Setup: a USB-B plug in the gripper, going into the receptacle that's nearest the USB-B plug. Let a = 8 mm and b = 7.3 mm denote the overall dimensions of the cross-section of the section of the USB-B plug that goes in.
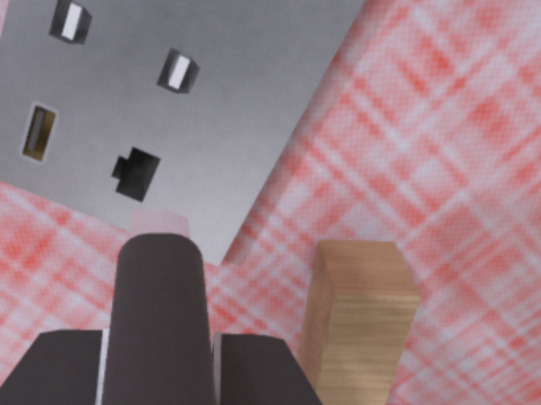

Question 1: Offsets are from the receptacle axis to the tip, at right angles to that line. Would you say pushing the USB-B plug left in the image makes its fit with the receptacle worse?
Yes

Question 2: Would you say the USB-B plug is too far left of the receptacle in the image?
Yes

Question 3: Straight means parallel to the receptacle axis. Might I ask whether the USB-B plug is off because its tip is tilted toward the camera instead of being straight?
No

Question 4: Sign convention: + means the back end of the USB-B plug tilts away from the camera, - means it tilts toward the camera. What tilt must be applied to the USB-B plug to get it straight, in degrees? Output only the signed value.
+2

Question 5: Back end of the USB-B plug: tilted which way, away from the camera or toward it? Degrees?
Toward the camera, 2°

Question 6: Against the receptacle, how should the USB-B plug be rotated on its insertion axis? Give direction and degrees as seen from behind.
Clockwise 23°
